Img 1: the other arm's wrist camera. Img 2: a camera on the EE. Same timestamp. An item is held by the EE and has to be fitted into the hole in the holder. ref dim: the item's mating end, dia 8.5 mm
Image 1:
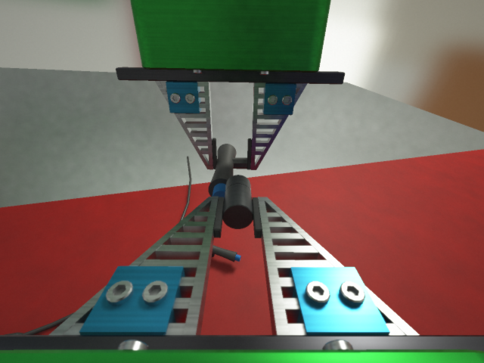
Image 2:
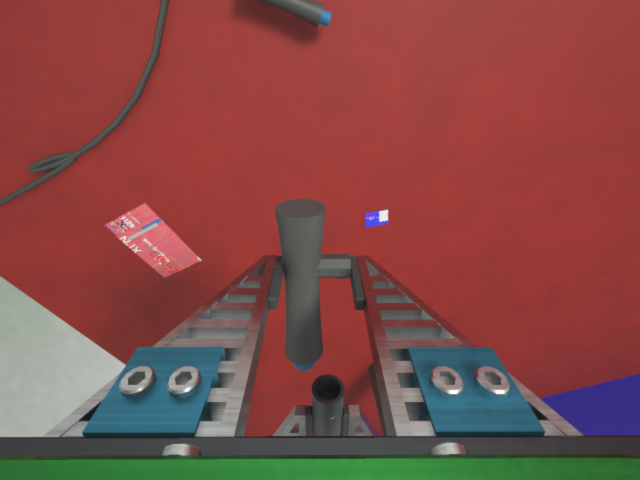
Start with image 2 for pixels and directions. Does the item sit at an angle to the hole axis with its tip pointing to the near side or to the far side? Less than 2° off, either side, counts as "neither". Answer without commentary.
neither

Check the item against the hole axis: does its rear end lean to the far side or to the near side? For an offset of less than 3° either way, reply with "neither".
neither

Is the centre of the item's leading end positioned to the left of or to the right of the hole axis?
left

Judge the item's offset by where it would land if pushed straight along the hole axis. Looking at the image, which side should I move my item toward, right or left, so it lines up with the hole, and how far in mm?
Right, 8.7 mm

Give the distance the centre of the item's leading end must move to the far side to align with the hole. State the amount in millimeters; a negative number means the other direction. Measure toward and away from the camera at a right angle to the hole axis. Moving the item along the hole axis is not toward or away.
-8.6

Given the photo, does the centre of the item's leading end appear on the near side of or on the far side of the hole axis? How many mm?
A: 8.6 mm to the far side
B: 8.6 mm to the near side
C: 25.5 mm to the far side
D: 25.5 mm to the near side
A

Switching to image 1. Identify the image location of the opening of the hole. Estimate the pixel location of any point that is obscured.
x=238, y=185

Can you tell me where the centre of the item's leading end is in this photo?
x=220, y=197

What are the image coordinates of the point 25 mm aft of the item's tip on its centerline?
x=223, y=175

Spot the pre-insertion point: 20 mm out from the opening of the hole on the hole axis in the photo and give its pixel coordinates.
x=238, y=167

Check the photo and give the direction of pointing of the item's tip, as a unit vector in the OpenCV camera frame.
[0.01, 0.47, -0.88]

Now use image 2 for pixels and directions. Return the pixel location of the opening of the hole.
x=328, y=388

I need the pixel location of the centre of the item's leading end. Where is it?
x=304, y=362

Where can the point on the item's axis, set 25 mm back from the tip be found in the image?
x=303, y=310

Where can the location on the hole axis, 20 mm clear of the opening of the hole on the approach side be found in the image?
x=329, y=348

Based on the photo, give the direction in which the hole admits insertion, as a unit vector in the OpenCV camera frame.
[-0.01, 0.88, 0.48]

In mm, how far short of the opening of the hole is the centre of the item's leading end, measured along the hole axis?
3.1 mm

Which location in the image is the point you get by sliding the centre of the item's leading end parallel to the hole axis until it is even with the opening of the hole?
x=304, y=367

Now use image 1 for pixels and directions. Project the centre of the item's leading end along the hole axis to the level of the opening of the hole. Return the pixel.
x=220, y=200

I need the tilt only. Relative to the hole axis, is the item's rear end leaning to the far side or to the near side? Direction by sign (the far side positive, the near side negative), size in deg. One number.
0
